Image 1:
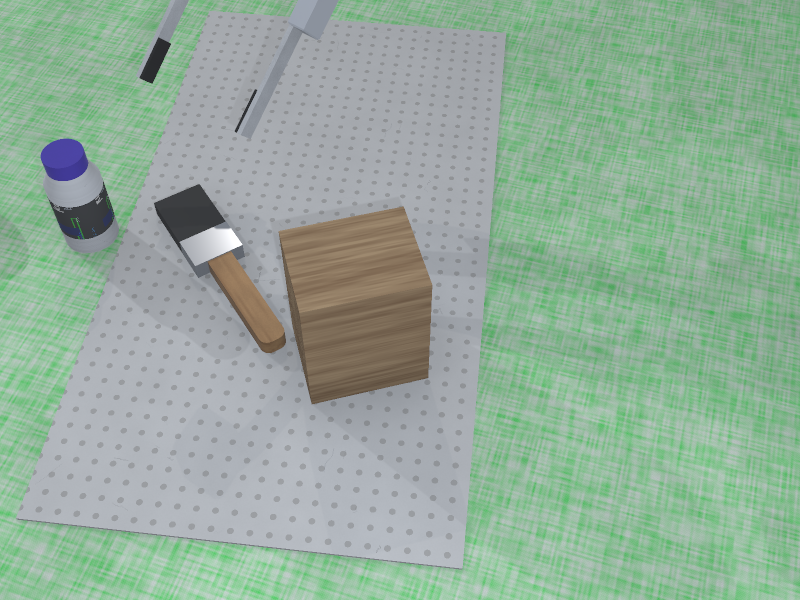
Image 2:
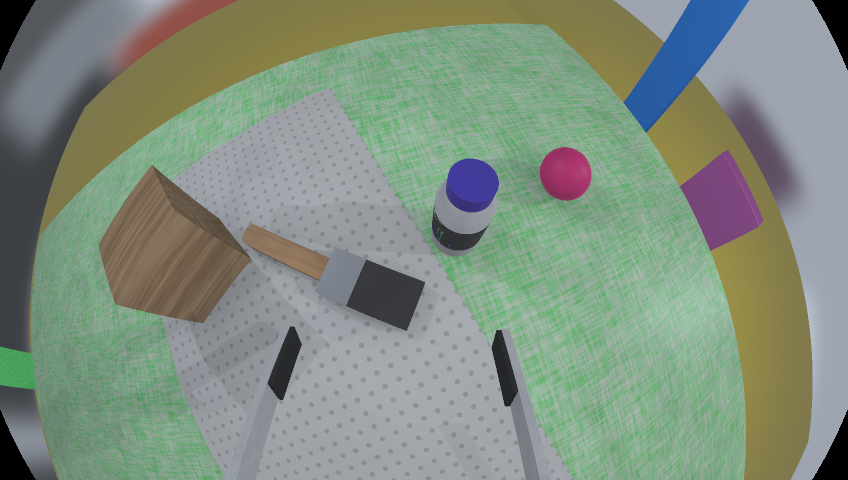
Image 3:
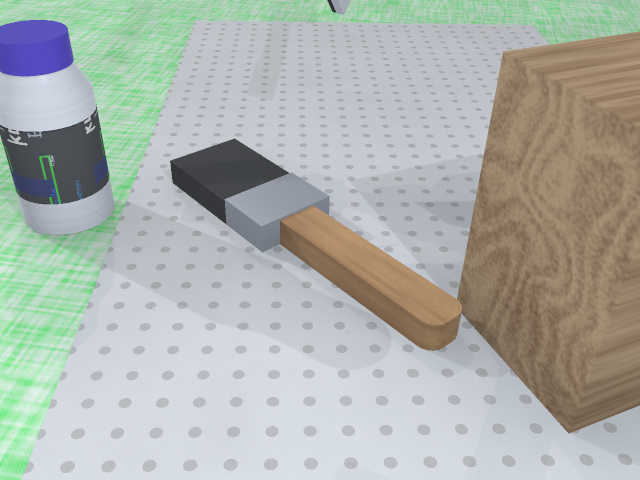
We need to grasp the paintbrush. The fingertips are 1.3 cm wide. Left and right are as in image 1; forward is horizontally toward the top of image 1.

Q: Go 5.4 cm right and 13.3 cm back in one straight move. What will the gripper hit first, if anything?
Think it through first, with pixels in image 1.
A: Path of the gripper's tip: (192, 106) to (253, 256)
Height above the table: 8.3 cm to 8.3 cm
After 9.9 cm, a finger hits the block at (287, 240).
Answer: The block
